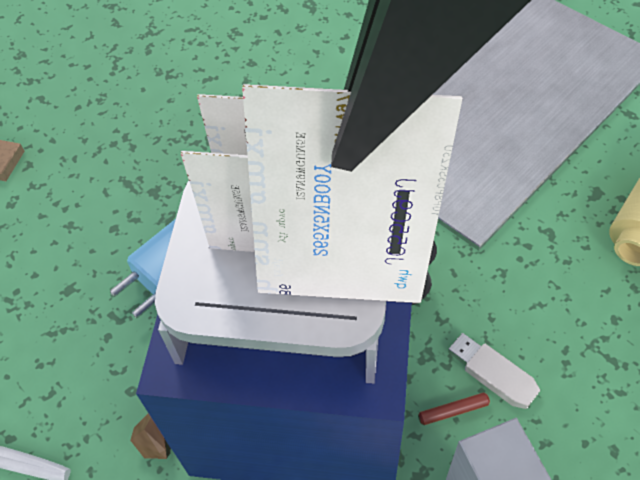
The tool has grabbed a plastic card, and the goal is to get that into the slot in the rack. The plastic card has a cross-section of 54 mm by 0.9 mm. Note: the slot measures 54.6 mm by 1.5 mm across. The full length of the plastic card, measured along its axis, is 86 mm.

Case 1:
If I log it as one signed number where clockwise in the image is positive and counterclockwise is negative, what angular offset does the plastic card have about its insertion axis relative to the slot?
-3°
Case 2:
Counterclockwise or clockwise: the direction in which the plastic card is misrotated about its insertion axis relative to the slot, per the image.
counterclockwise
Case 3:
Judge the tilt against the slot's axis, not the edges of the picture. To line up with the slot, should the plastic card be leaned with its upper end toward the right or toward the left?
Its upper end should be leaned toward the left.
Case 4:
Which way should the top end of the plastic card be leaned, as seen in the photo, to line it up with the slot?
Left
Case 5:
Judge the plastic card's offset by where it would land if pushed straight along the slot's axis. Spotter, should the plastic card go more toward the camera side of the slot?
Yes
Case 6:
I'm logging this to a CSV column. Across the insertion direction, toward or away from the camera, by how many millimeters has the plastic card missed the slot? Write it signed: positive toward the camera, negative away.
-1.5
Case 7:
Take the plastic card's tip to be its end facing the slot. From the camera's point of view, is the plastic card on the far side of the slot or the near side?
The far side
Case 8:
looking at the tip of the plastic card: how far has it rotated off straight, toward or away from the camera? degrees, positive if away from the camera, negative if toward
-6°
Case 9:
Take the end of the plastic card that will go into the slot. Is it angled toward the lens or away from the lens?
Toward the lens
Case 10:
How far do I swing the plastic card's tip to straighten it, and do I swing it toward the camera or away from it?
6°, away from the camera
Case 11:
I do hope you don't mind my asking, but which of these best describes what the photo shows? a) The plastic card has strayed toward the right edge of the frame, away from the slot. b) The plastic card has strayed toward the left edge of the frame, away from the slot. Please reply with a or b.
a
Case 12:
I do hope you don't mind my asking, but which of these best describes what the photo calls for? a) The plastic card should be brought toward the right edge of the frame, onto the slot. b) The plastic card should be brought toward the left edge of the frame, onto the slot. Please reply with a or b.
b
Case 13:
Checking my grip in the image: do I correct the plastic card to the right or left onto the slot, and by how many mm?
Left, 21.7 mm
